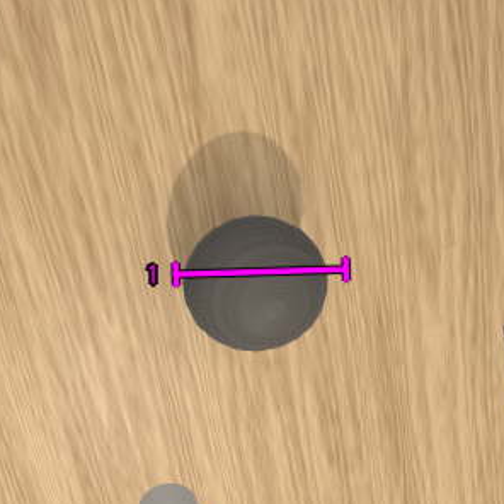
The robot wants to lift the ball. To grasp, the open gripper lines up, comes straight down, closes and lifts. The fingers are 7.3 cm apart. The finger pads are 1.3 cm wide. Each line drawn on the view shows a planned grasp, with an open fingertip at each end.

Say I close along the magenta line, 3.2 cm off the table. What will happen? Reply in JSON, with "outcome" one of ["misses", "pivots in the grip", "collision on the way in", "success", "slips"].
{"outcome": "success"}
